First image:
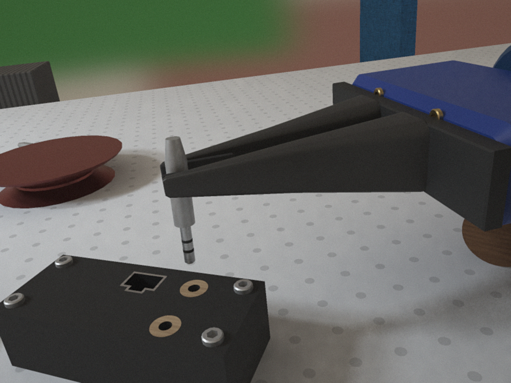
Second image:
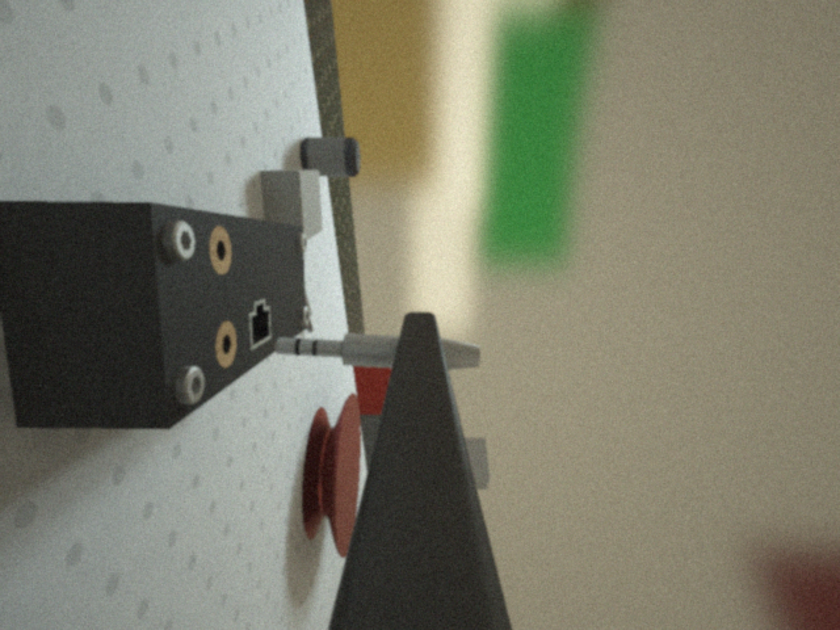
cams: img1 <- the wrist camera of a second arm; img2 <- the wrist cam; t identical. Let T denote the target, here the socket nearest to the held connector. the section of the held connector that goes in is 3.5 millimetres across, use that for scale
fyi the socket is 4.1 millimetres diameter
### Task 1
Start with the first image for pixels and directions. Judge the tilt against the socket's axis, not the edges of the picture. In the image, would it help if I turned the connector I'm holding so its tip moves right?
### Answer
Yes
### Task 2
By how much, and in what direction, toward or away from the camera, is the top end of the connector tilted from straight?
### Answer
2° away from the camera
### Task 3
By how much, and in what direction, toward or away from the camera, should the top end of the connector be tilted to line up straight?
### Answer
2° toward the camera
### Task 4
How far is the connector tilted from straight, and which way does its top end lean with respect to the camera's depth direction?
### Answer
2 degrees, top end away from the camera
